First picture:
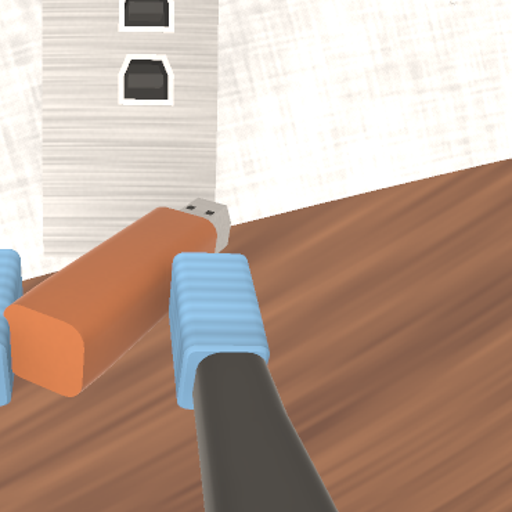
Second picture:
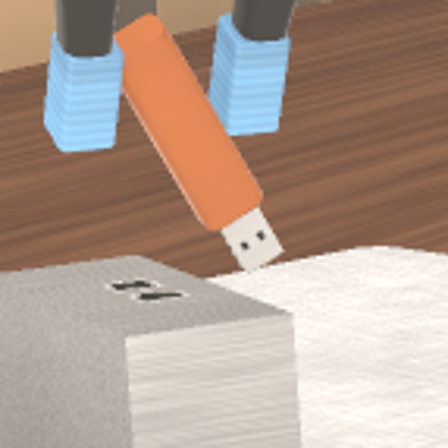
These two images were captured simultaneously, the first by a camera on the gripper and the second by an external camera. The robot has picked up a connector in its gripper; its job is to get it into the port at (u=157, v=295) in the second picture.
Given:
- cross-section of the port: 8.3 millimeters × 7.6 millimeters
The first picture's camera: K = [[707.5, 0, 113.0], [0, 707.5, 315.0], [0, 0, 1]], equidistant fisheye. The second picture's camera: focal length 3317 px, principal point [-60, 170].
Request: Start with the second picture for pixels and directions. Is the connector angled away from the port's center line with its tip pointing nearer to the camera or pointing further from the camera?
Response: Further
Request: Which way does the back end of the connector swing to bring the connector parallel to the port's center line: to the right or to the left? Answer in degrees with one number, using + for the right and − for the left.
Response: 23
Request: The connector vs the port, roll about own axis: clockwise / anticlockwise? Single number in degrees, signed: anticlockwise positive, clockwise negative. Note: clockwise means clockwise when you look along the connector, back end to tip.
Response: -8
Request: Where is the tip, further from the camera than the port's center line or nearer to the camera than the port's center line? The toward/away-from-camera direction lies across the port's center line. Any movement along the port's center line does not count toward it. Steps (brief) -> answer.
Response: Tip at [259, 256], port at [157, 295]
Gap along the axis ≈ 9.7 mm
Pushed straight in, it lands at [263, 307]
Its miss has a component of 19.0 px nearer to the camera
Scale that way ≈ 0.98 px/mm
Offset = 19.0 / 0.98 = 19.4 mm
Final answer: Nearer
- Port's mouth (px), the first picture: [146, 79]
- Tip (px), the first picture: [210, 219]
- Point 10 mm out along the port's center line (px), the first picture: [148, 76]
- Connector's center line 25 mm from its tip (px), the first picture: [145, 270]
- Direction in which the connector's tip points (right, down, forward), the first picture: [0.50, -0.41, 0.76]
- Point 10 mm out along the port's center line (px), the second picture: [153, 244]
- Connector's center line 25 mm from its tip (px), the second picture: [199, 153]
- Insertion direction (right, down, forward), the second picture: [0.08, 0.99, 0.14]
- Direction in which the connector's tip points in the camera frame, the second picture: [0.48, 0.76, 0.44]
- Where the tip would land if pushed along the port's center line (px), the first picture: [203, 212]
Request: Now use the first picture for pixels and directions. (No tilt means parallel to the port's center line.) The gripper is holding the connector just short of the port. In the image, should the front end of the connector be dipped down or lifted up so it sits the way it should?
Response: down
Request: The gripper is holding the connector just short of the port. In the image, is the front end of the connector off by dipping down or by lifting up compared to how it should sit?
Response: up
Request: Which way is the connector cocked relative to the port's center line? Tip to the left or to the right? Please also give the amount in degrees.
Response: 30° right
